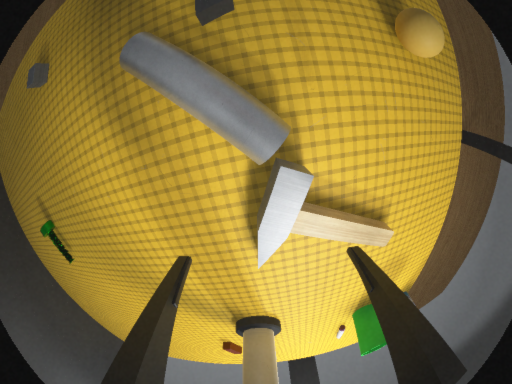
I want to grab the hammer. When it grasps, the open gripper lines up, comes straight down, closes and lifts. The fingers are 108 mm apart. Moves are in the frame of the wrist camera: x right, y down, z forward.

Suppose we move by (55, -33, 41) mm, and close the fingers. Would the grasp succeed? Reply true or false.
false

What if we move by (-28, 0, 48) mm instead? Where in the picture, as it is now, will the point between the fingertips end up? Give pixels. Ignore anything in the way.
(236, 238)

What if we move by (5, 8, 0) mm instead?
(279, 268)

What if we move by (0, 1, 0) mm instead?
(272, 259)

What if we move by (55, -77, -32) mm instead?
(374, 130)
